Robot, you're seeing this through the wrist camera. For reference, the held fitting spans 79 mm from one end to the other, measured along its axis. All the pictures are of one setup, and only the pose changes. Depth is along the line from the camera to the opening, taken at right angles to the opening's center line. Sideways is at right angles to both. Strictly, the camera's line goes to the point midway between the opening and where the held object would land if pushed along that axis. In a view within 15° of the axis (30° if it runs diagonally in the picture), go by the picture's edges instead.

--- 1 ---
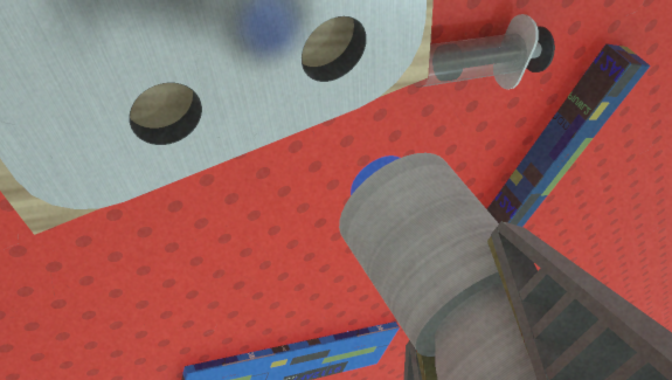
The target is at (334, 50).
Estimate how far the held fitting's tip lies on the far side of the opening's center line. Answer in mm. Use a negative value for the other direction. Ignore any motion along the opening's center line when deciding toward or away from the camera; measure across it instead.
9
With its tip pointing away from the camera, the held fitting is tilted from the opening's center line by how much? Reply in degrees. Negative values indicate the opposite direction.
-2
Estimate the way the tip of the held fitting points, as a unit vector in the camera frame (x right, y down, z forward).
[-0.42, -0.74, 0.52]

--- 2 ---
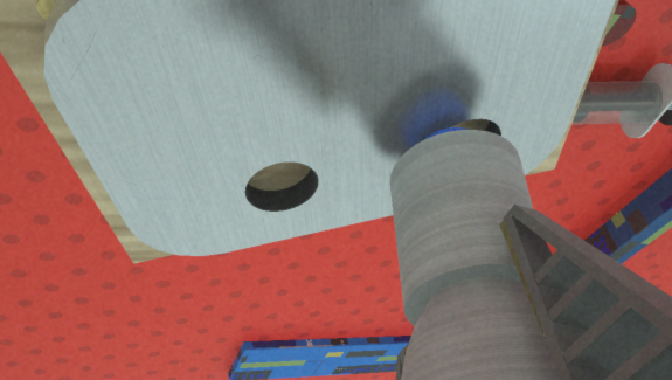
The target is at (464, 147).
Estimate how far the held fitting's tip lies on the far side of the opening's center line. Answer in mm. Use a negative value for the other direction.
-4
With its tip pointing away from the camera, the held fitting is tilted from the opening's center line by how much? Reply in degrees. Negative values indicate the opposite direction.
6
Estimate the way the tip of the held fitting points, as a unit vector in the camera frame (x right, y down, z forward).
[0.00, -0.85, 0.53]

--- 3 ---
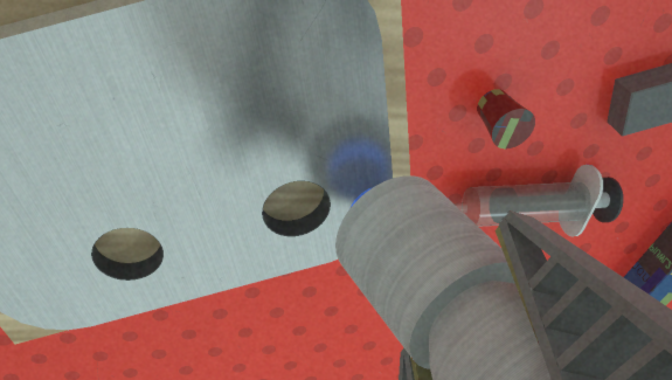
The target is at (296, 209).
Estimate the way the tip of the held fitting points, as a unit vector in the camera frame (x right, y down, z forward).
[-0.40, -0.61, 0.68]

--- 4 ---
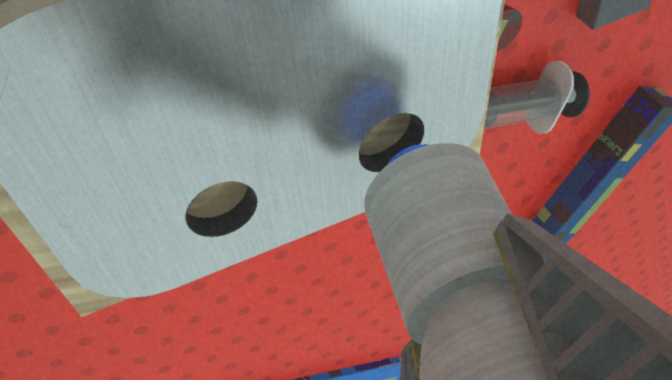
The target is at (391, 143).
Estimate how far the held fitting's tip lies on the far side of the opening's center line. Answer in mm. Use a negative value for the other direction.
1
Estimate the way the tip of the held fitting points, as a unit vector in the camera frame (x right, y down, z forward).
[-0.19, -0.79, 0.58]

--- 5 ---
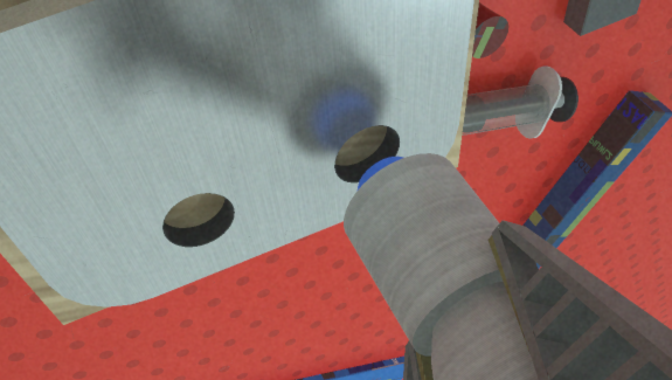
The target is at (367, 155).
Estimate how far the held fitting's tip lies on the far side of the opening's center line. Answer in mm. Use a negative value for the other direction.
0
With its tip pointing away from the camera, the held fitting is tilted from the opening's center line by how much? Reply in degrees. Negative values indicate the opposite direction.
0
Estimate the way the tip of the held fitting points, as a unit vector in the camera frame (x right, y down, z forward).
[-0.37, -0.75, 0.55]

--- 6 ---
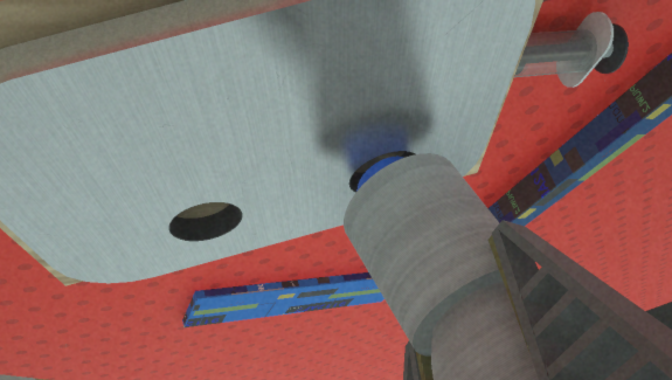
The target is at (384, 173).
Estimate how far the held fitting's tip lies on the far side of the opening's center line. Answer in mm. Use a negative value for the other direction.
-1
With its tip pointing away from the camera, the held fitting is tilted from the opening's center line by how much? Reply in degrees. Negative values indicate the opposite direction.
10
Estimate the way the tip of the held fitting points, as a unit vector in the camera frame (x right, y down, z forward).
[-0.37, -0.75, 0.55]

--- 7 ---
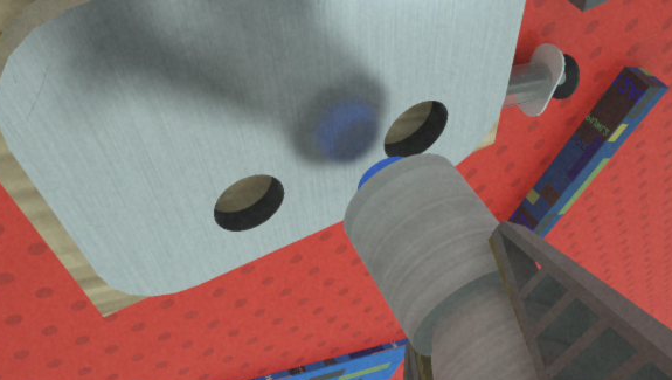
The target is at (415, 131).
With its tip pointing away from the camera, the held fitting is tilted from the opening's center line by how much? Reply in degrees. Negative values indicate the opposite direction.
2
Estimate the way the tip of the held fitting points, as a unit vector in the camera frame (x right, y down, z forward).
[-0.37, -0.75, 0.55]

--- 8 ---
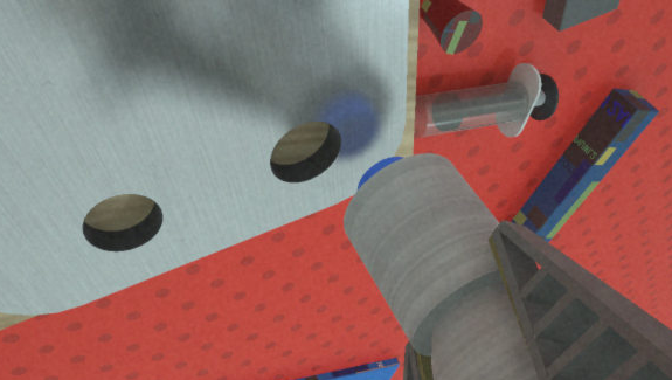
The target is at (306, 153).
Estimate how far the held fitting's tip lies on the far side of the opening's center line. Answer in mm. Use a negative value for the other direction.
13
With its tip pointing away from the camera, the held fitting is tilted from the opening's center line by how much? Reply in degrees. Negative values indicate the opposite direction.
0
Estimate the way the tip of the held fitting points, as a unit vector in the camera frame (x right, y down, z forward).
[-0.37, -0.75, 0.55]
